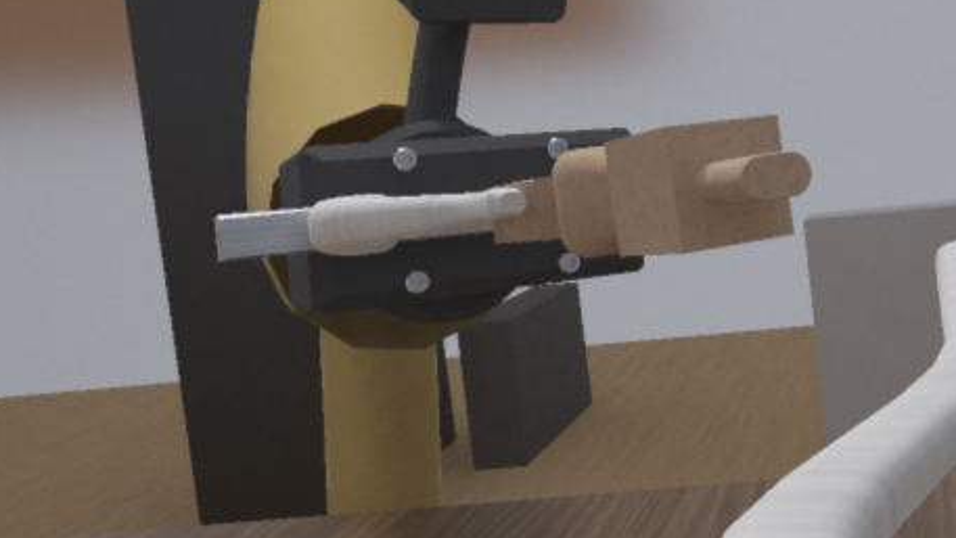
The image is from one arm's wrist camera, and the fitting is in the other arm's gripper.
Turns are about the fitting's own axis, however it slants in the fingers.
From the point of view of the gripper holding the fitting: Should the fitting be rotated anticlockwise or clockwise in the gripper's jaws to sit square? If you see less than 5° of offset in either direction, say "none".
none
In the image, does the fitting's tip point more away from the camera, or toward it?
Toward
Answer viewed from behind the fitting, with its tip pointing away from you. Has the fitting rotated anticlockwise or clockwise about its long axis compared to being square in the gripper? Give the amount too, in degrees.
Clockwise, 2°
